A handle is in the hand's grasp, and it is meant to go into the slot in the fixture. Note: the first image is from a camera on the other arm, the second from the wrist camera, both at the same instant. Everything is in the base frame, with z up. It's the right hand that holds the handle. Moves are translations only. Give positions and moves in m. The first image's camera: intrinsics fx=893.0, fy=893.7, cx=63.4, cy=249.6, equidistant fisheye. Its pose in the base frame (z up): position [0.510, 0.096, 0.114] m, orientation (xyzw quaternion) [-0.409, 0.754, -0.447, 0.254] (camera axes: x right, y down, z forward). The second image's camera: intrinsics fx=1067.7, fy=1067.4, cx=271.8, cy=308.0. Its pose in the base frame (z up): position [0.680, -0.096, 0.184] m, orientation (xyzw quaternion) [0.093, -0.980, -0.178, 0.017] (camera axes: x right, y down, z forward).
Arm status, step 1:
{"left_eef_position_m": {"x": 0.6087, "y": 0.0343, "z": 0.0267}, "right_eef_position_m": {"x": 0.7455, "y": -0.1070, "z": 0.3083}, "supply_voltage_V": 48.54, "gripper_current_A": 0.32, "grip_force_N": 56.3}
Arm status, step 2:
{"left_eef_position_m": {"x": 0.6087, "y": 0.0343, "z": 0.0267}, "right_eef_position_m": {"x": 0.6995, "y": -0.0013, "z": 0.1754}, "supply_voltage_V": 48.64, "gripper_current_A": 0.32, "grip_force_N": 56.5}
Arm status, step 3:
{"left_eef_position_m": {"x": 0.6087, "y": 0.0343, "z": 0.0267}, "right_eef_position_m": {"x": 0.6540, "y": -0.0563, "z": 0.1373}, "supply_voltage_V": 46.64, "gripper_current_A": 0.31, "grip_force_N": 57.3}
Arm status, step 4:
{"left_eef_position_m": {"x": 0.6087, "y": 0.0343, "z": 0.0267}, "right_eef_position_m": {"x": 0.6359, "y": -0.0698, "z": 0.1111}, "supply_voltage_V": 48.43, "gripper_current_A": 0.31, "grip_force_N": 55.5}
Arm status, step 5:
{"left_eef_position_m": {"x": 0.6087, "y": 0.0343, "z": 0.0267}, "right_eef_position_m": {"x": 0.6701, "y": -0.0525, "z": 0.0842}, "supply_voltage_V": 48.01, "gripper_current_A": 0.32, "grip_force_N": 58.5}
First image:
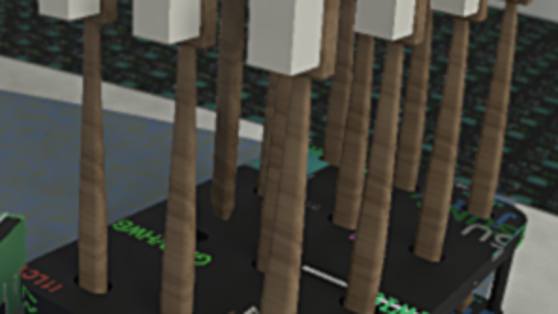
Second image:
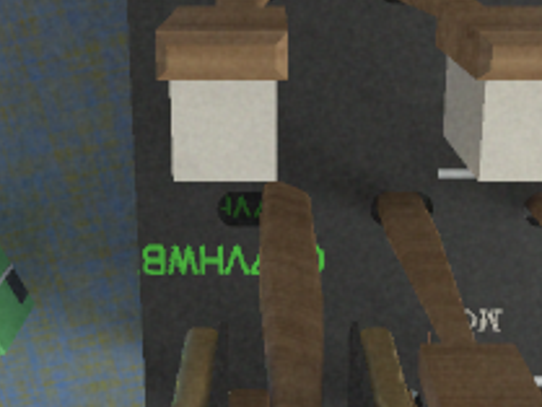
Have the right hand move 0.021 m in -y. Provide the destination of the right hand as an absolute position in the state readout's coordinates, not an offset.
{"x": 0.6701, "y": -0.0735, "z": 0.0842}
